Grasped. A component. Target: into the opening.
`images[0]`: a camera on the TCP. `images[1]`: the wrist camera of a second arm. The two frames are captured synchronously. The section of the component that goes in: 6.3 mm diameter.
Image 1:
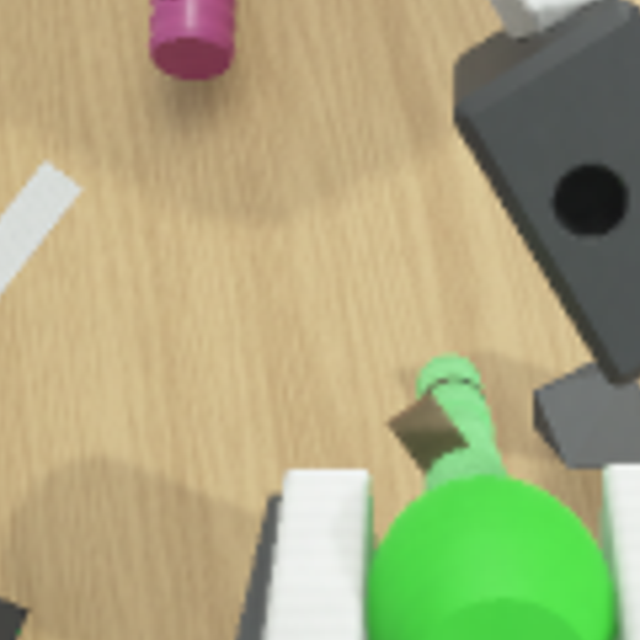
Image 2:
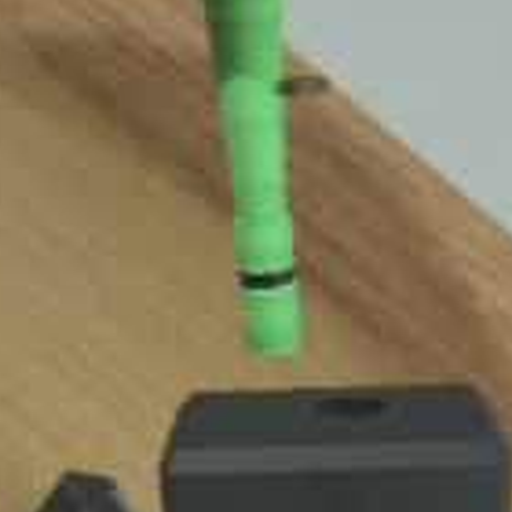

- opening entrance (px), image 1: x=589, y=202
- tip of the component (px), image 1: x=448, y=384
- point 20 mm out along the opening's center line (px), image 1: x=609, y=245
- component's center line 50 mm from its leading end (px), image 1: x=489, y=608
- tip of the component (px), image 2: x=273, y=346
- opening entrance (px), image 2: x=351, y=404
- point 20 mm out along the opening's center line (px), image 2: x=348, y=193
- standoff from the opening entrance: 0 mm
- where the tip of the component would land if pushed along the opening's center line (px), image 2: x=273, y=349
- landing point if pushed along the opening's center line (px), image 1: x=448, y=383
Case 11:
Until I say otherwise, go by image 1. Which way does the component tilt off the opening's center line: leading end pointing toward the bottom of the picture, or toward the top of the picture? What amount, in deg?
up, 0.5°
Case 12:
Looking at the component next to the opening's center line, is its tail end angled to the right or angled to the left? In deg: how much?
right, 3.5°
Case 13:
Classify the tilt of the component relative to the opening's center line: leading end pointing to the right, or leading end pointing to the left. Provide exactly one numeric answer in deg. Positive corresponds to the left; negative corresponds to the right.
+3.5
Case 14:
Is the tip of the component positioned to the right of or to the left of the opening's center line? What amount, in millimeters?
left, 13 mm
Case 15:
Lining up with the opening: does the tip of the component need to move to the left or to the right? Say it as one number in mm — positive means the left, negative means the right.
-13
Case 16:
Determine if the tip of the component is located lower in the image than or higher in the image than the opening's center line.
lower
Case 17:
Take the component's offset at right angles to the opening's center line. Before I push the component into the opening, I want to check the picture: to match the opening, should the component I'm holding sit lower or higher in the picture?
higher
